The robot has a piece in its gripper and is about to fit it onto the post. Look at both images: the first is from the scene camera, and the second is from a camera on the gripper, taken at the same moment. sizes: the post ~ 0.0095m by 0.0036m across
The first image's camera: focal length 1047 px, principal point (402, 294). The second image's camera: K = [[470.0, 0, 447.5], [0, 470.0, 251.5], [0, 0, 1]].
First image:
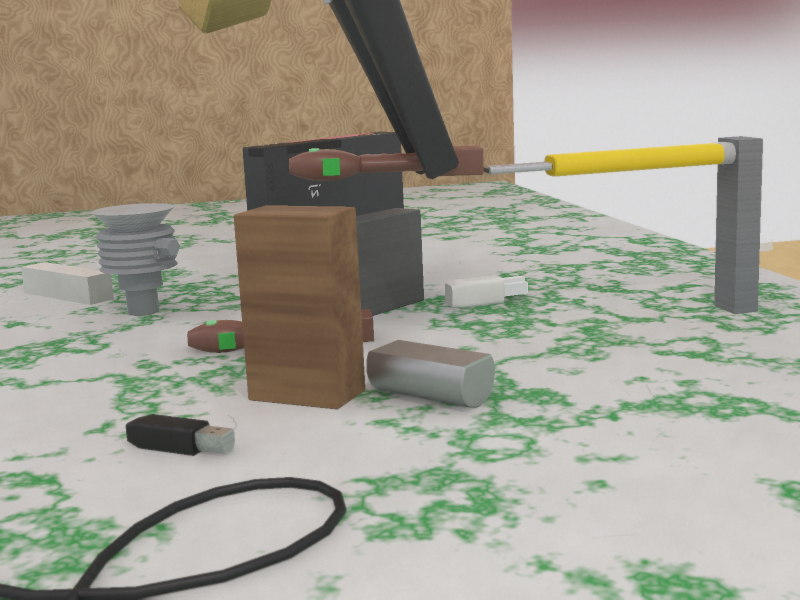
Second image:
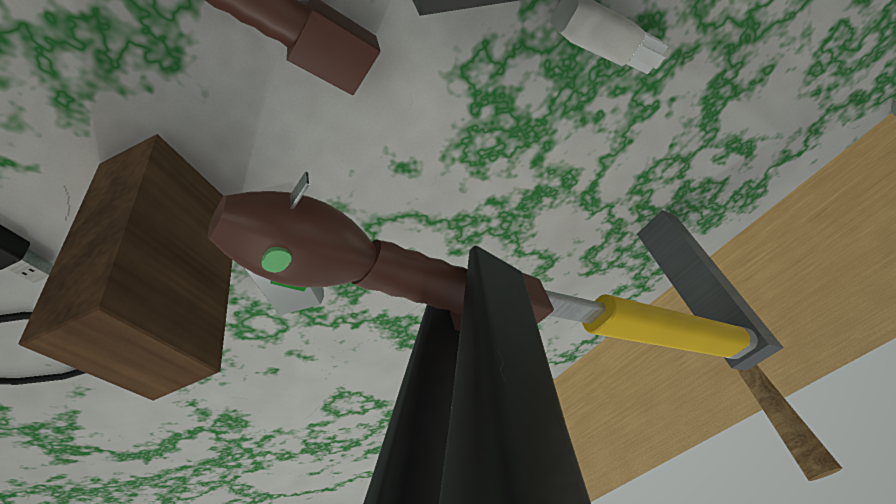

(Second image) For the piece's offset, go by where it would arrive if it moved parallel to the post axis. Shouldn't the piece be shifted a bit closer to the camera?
No

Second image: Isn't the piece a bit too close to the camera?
Yes

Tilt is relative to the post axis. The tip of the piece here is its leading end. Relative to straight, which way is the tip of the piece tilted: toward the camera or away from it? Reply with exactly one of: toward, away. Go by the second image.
away

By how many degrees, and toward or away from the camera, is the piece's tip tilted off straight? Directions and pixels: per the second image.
6.1 degrees, away from the camera.

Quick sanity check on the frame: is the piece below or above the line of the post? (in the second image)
Below

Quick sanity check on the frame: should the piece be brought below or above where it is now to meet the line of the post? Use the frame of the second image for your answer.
Above

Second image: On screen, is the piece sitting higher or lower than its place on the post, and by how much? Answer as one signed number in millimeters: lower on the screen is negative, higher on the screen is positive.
-4 mm

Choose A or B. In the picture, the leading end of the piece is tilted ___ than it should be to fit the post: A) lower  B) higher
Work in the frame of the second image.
A

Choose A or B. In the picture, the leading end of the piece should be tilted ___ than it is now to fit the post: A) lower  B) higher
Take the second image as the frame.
B

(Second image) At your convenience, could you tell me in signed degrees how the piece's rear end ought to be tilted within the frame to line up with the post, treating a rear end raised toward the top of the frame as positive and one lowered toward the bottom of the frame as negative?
-4.3°
